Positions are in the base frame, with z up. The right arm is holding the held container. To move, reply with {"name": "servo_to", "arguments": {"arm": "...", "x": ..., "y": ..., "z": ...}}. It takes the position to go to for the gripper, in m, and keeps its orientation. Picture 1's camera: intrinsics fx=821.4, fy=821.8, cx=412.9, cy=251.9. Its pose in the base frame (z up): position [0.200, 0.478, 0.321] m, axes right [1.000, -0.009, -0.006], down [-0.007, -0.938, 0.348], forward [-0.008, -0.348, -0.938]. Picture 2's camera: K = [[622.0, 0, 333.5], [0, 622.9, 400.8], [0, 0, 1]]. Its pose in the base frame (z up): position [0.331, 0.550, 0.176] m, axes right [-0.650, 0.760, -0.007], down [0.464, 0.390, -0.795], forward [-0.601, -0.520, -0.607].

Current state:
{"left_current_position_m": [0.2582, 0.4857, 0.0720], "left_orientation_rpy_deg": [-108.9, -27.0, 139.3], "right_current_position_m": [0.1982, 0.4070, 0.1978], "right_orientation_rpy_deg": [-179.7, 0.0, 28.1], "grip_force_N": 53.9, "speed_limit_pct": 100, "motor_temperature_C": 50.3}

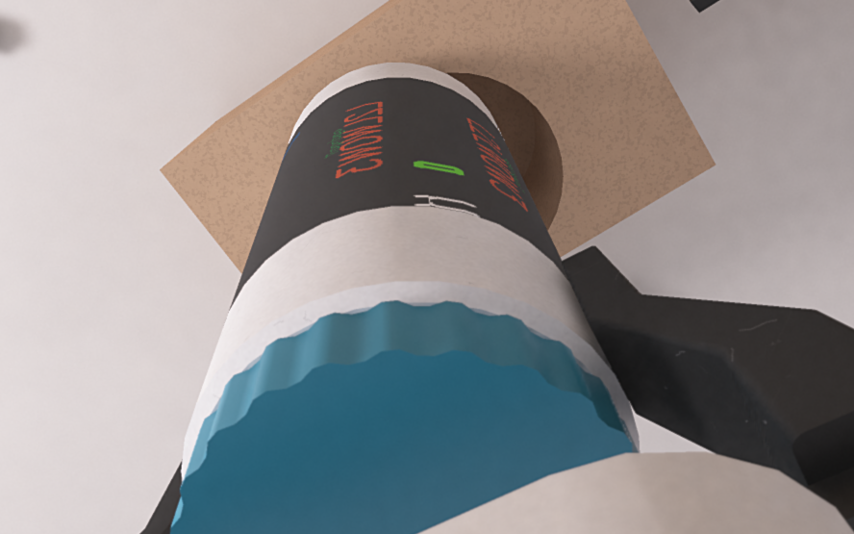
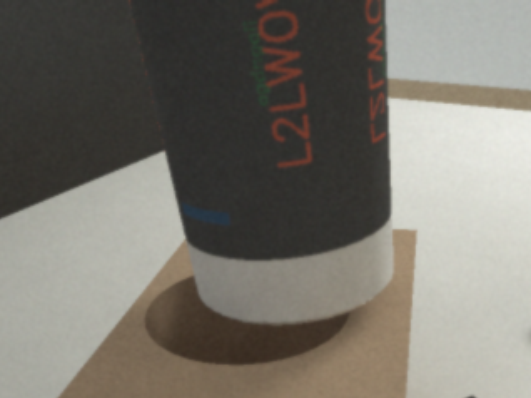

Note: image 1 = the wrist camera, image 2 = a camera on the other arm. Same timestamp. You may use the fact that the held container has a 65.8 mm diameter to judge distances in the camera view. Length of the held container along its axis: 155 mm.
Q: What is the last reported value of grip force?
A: 53.9 N
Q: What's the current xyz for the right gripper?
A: [0.1982, 0.4070, 0.1978]
